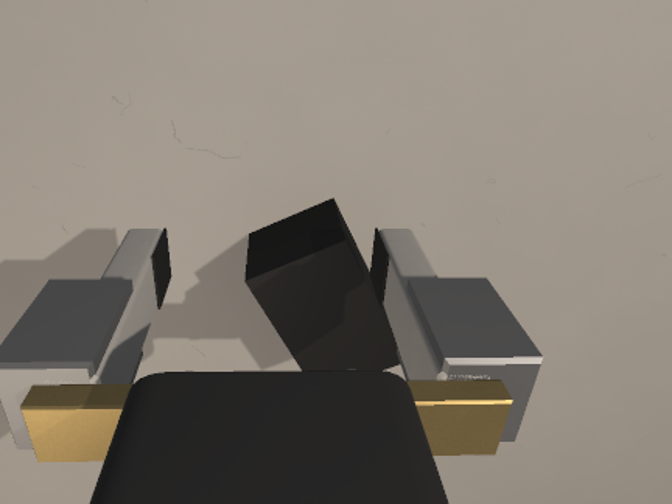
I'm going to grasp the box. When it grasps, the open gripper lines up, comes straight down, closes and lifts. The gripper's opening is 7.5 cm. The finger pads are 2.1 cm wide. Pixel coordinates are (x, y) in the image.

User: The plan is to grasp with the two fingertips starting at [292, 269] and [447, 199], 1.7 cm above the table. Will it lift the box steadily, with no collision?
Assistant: No
